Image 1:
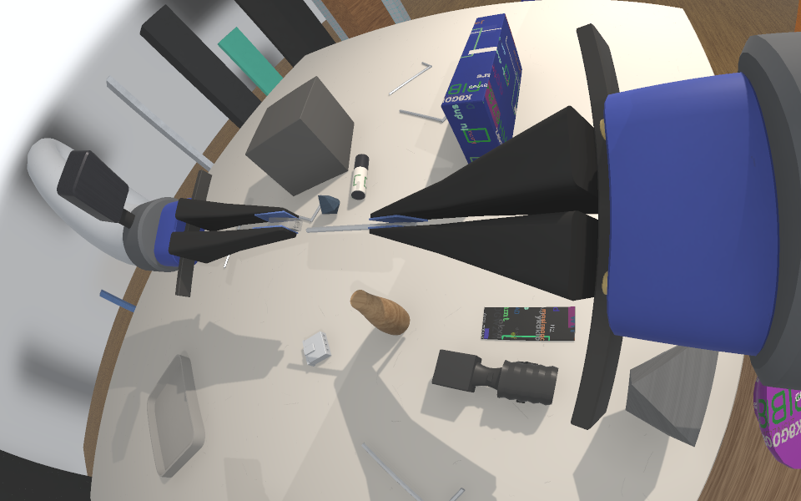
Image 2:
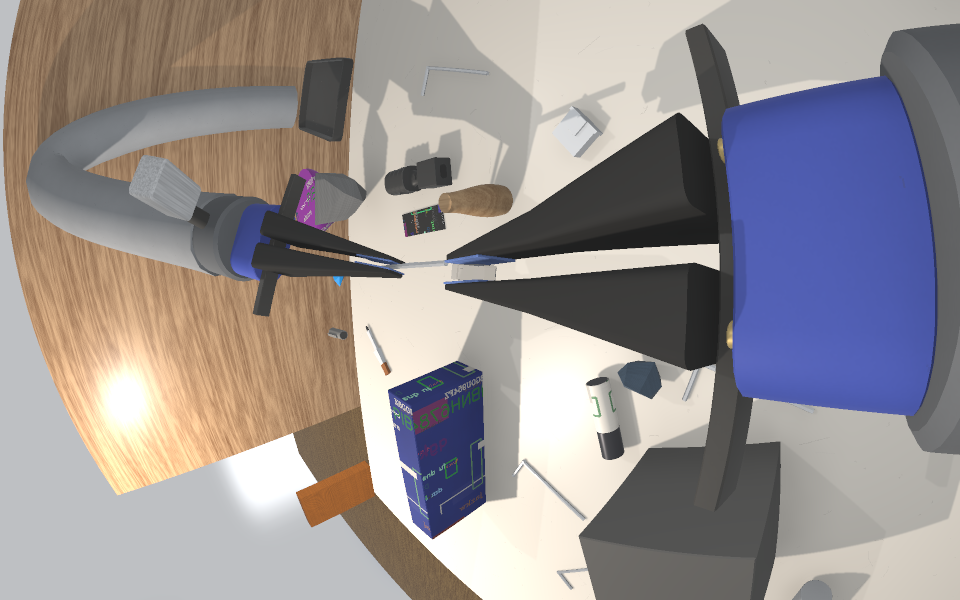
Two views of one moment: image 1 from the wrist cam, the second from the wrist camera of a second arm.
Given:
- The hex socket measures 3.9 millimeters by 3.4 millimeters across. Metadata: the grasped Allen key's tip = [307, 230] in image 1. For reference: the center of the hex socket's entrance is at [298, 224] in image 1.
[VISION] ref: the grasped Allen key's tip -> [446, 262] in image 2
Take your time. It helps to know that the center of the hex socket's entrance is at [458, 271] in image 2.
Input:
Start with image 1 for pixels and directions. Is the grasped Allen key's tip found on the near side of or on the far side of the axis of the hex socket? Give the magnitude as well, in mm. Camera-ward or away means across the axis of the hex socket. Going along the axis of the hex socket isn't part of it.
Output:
Near side, 2.8 mm
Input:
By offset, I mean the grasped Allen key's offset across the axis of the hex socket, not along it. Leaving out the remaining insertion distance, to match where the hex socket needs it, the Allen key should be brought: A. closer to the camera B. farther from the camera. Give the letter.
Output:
B
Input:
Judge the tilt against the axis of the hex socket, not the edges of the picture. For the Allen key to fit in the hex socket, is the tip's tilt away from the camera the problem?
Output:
Yes
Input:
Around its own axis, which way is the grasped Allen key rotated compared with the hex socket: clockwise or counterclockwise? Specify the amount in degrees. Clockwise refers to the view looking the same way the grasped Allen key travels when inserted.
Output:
Can't tell exactly from this view: probably between 37.0° clockwise and 1.0° counterclockwise. A closer look or another angle would help.
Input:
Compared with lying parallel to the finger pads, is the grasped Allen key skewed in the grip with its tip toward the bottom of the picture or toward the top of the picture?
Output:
Down
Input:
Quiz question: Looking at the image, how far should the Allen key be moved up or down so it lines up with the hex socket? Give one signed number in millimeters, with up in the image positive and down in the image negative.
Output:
+3.1 mm
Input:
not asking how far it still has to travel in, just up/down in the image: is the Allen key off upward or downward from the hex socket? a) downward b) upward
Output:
a
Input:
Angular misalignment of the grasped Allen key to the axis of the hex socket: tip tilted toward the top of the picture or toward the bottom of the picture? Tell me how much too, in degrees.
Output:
Down, 4.7°
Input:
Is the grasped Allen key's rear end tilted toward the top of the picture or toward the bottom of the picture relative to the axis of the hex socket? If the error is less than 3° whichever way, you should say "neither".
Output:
Up
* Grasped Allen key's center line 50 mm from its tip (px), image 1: [381, 226]
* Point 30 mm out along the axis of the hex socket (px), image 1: [340, 226]
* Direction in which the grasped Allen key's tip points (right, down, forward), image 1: [-0.91, 0.01, 0.41]
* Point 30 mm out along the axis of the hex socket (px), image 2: [429, 270]
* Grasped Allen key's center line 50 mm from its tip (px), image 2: [397, 266]
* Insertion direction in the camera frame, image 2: [0.54, 0.10, -0.83]
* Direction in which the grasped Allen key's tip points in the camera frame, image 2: [0.63, 0.04, -0.77]
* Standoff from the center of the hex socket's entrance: 9.0 mm
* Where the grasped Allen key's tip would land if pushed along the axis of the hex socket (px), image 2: [455, 263]
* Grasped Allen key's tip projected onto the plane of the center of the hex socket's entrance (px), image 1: [295, 229]
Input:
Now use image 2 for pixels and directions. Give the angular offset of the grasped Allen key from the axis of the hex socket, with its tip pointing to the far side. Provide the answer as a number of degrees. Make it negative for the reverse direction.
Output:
6.2
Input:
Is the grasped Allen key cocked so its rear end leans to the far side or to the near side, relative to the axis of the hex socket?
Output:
Near side
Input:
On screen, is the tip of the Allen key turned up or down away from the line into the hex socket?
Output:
up
